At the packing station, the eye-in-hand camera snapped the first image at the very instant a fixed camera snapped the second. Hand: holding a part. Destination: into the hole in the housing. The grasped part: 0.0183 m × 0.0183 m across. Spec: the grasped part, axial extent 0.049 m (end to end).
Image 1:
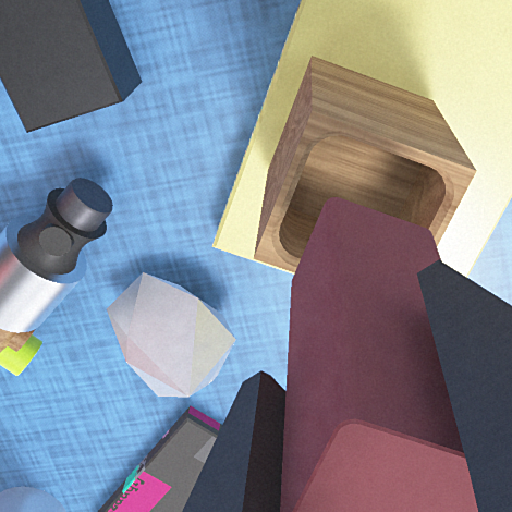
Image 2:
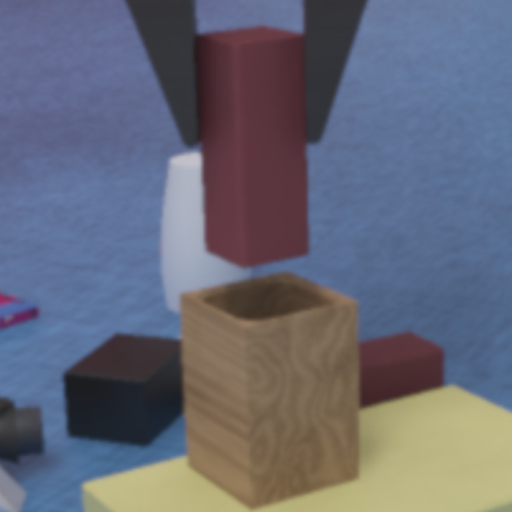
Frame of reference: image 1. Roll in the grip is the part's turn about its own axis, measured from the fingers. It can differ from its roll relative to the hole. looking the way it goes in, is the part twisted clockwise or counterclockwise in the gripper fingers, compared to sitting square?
counterclockwise
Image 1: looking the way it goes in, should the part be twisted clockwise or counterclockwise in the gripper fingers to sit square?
clockwise
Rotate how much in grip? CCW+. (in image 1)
-32°
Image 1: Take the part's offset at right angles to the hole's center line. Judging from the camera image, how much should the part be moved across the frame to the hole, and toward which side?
1.1 mm toward the right
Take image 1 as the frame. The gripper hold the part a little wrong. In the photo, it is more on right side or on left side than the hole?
Left side
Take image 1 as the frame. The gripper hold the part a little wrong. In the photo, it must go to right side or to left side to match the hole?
Right side
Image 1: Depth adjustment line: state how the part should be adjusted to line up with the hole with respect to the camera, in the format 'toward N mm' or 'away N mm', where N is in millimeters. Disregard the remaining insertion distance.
toward 2.3 mm
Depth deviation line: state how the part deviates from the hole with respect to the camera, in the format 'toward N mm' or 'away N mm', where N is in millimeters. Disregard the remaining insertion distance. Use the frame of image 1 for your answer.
away 2.3 mm
